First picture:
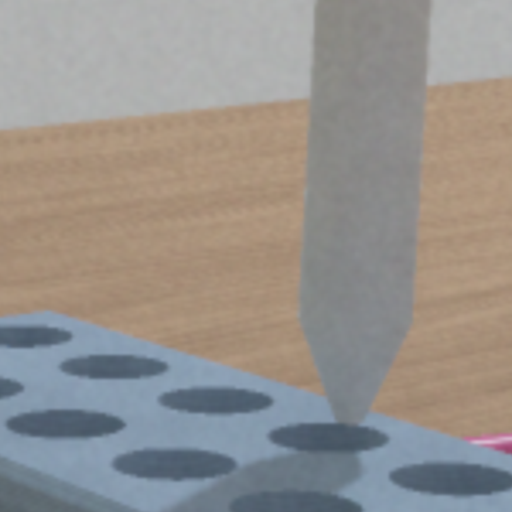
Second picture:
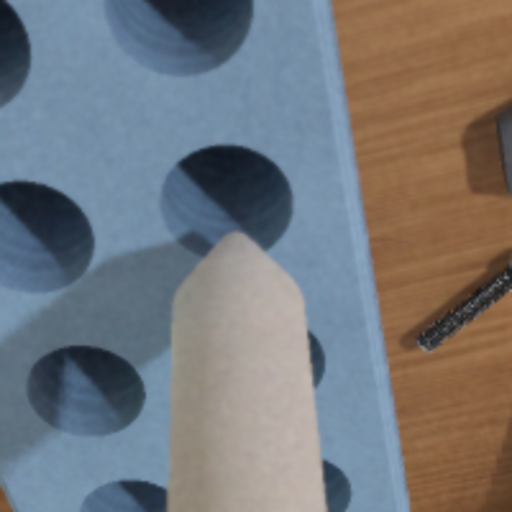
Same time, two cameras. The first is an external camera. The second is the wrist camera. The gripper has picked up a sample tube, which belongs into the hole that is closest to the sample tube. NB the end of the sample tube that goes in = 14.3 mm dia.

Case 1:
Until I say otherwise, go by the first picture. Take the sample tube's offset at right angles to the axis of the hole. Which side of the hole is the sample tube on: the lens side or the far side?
the lens side
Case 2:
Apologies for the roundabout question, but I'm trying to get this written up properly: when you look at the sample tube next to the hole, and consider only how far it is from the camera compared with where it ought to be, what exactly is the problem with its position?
It's too close to the camera
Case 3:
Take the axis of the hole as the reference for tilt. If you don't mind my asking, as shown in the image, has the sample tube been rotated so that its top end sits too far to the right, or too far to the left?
Its top end sits 2° too far to the right.
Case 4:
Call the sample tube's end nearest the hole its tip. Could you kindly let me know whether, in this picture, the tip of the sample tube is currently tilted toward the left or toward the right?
The tip is tilted toward the left.
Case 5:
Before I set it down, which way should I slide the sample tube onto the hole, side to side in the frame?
Left
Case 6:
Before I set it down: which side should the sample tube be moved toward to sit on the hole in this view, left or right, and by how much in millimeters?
Left, 3 millimeters
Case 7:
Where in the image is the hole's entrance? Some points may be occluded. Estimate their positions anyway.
[328, 437]
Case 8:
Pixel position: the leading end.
[349, 420]
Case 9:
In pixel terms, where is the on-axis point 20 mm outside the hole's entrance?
[330, 281]
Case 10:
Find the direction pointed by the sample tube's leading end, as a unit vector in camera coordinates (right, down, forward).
[-0.05, 0.99, 0.10]
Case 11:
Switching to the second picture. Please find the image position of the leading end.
[235, 244]
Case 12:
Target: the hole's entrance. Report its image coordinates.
[226, 205]
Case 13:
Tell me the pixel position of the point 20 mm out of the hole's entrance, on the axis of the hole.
[224, 305]
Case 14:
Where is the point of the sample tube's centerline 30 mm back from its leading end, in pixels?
[242, 417]
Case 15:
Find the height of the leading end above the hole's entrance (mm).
3 mm
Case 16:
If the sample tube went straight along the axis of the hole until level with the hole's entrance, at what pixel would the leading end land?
[236, 231]
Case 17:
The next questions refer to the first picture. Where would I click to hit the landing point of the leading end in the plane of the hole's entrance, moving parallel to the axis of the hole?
[348, 443]
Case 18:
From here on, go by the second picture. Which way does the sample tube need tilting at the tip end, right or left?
Right
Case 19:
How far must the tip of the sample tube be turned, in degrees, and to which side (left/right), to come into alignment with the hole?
2 degrees, right
